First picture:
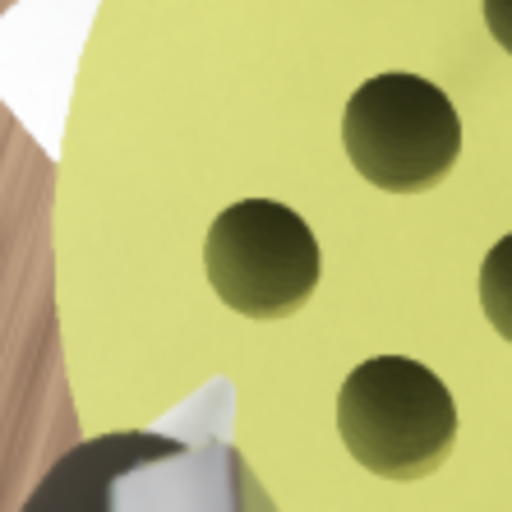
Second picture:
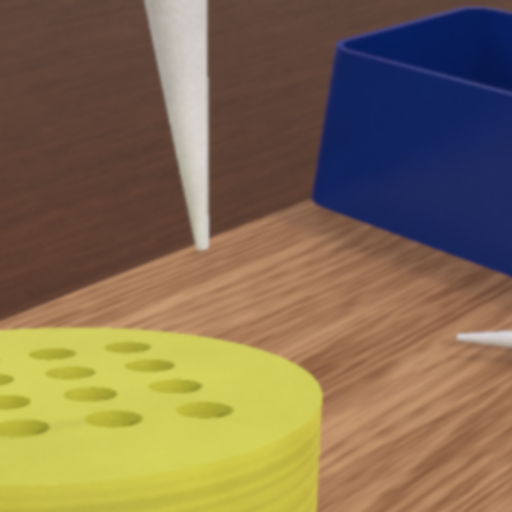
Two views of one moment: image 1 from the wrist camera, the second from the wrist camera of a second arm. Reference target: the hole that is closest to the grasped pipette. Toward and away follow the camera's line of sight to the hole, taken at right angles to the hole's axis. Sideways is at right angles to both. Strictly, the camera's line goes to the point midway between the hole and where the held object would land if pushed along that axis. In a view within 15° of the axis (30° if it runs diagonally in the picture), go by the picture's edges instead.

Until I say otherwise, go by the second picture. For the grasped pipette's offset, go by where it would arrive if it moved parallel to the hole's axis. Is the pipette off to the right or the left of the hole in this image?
The left

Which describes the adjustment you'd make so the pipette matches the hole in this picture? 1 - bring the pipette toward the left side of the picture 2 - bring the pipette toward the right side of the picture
2

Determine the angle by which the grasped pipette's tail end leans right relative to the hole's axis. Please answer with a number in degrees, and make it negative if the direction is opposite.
-7

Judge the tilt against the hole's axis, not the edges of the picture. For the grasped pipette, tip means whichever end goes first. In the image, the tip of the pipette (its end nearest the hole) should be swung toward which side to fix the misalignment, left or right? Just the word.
left

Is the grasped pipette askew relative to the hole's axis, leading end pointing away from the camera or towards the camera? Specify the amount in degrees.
Away, 8°

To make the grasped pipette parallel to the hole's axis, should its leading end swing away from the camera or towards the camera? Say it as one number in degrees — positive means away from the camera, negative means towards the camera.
-8
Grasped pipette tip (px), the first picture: [221, 390]
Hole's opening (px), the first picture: [261, 259]
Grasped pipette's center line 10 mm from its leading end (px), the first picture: [206, 421]
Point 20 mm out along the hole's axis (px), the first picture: [227, 343]
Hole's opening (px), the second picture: [204, 410]
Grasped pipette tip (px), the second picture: [202, 248]
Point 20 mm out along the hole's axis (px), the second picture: [205, 300]
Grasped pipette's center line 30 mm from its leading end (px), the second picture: [183, 67]
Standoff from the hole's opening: 29.1 mm
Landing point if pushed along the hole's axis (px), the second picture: [200, 409]
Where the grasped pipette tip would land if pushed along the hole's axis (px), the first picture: [271, 261]
